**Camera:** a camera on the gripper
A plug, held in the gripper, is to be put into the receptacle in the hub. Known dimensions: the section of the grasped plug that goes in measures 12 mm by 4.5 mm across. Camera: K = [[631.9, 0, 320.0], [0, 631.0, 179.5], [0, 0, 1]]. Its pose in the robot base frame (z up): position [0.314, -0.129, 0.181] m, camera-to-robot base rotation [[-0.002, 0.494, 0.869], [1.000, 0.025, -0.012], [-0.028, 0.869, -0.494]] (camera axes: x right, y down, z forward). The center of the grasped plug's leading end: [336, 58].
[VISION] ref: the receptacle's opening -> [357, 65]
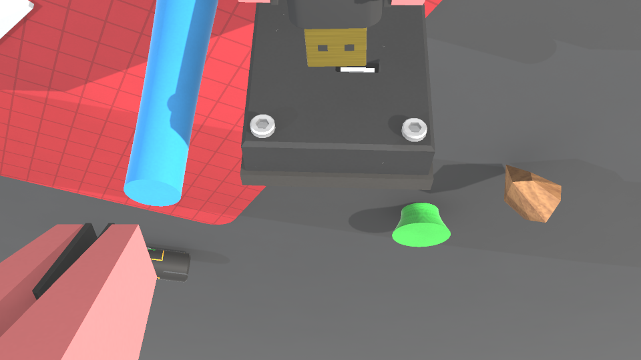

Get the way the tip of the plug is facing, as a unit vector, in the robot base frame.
[1.00, 0.05, 0.02]

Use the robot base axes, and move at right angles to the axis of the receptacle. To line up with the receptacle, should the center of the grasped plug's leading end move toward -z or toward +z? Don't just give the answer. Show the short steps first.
Move to the right ≈ 5.1 mm, along [0.00, 1.00, 0.04]
Move further from the camera ≈ 31.1 mm, along [0.00, 0.04, -1.00]
z: 5.1 × 0.04 + 31.1 × -1.0 = -30.9 mm
=> -z

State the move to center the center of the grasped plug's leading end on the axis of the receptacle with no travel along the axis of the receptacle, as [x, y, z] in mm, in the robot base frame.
[0.0, 6.4, -30.8]

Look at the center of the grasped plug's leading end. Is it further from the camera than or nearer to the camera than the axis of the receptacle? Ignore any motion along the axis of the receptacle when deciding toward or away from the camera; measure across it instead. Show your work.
Tip at [336, 58], receptacle at [357, 65]
Gap along the axis ≈ 38.6 mm
Pushed straight in, it lands at [333, 156]
Its miss has a component of 92.7 px nearer to the camera
Scale that way ≈ 2.98 px/mm
Offset = 92.7 / 2.98 = 31.1 mm
=> nearer

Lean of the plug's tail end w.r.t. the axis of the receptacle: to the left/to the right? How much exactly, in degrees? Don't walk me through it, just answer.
3 degrees left

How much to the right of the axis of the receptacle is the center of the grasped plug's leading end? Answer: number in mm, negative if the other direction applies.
-5.1

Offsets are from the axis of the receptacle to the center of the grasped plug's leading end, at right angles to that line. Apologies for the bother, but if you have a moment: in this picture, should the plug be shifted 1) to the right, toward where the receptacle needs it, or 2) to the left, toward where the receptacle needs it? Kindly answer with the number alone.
1

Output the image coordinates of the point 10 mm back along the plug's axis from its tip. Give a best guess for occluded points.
[335, 23]

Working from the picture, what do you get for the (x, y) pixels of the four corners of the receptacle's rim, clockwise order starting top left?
[335, 57], [379, 58], [380, 72], [335, 71]

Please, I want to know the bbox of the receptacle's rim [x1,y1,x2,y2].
[335, 57, 380, 72]
